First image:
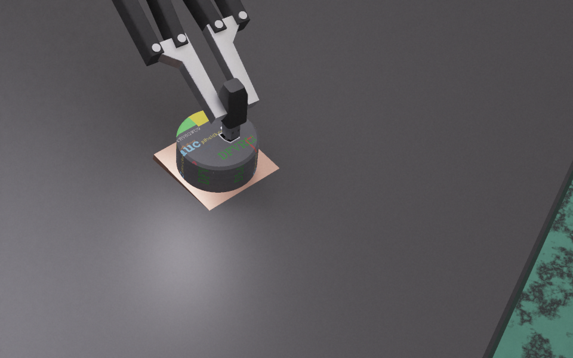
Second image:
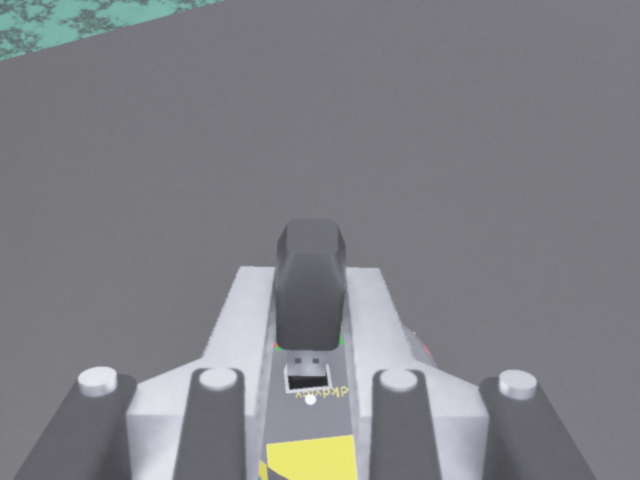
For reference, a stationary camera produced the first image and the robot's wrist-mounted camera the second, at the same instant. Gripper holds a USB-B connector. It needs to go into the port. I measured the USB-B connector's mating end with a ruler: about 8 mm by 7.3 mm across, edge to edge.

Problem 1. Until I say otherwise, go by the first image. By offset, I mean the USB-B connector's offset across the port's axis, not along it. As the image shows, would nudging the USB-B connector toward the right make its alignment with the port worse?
Yes
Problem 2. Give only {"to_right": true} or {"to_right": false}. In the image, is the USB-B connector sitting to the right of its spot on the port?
{"to_right": true}
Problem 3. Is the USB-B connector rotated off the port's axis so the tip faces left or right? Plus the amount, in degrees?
right, 1 deg
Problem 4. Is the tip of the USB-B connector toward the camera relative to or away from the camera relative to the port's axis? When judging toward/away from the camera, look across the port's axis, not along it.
toward
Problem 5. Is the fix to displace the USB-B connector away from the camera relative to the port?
Yes
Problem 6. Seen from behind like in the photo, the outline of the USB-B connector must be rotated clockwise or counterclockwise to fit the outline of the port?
counterclockwise
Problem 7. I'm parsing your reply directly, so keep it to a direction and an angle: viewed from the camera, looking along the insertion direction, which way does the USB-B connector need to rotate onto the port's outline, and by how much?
counterclockwise 7°
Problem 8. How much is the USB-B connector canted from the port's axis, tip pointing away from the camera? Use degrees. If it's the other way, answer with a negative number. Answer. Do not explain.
+1
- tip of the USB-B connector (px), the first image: (231, 134)
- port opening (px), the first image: (230, 135)
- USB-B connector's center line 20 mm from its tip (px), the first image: (232, 109)
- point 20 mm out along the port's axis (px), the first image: (231, 110)
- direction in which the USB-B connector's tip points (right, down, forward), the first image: [-0.07, 0.63, 0.77]
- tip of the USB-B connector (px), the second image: (306, 361)
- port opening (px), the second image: (306, 372)
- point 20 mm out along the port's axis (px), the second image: (307, 314)
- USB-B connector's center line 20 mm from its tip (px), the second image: (309, 301)
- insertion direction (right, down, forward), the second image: [-0.02, 0.69, 0.72]
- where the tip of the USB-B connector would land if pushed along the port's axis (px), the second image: (306, 367)
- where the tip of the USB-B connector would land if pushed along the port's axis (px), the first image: (231, 137)
